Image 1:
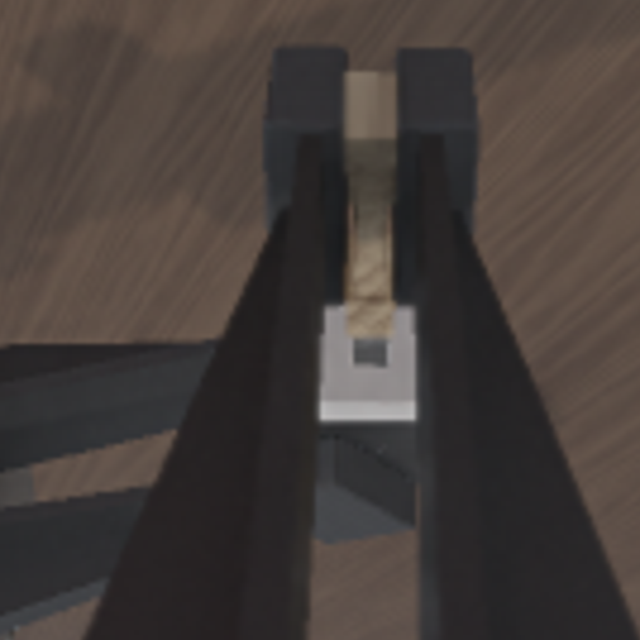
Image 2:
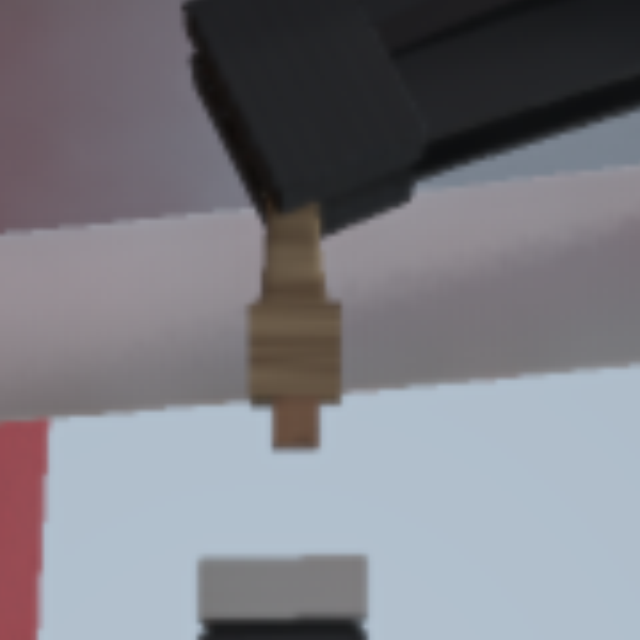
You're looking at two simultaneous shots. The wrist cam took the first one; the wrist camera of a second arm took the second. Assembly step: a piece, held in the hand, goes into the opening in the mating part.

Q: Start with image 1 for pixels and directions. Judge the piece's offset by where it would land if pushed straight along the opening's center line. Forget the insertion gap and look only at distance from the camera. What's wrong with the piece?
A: Too close to the camera.
